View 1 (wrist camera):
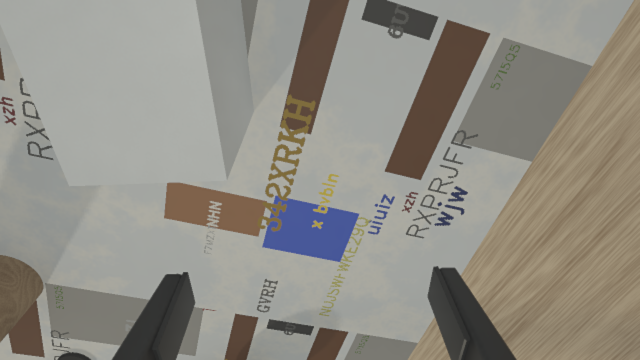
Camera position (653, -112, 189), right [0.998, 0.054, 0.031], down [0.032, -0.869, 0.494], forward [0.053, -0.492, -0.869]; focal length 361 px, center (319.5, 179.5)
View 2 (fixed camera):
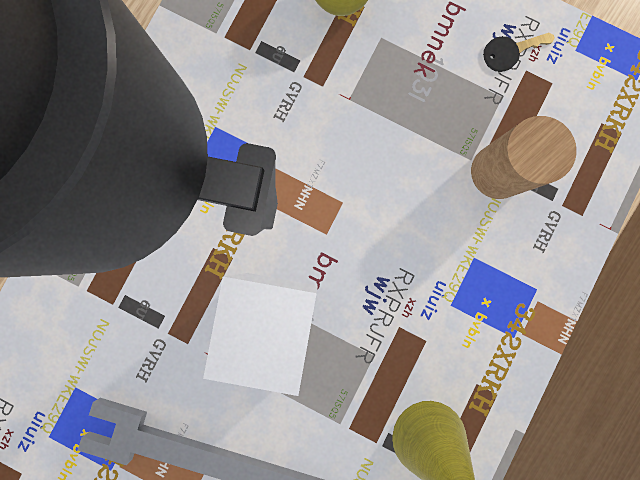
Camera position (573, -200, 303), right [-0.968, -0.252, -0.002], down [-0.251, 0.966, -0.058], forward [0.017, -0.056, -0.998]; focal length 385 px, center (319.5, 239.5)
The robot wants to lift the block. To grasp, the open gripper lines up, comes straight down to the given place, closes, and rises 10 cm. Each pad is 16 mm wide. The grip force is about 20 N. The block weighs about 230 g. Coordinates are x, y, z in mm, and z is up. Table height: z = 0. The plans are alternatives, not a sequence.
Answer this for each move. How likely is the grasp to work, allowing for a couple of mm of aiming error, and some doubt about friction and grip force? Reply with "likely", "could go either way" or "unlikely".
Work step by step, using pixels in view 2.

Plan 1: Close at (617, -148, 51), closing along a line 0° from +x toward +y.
Open fingertips: (165, 304) and (302, 340)
Their height above the table: 51 mm
Way in: a finger hits the block at (304, 335).
Answer: unlikely

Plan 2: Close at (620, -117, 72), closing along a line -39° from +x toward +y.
Open fingertips: (163, 315) and (253, 443)
Their height above the table: 72 mm
Way in: clear.
The fingers overlap it by 4 mm from their tips.
They meet a corner or a slope.
That's too steep for friction to hold.
Answer: unlikely

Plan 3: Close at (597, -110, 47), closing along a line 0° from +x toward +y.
Open fingertips: (182, 368) and (318, 403)
Their height above the table: 47 mm
Way in: clear.
The fingers overlap it by 29 mm from their tips.
They meet a corner or a slope.
That's too steep for friction to hold.
Answer: unlikely
